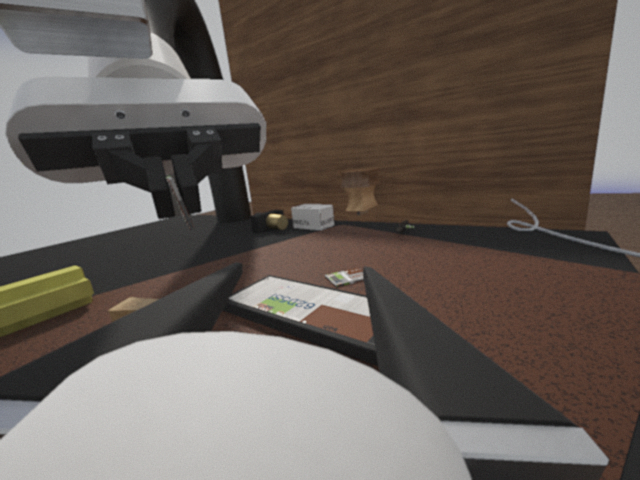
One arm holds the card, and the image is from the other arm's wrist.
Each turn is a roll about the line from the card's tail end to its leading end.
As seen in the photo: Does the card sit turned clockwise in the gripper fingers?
No

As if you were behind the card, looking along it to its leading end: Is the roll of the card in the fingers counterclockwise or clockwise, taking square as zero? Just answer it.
Clockwise

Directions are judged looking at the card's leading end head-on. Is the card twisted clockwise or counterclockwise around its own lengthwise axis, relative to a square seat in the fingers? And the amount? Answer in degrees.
Counterclockwise, 11°
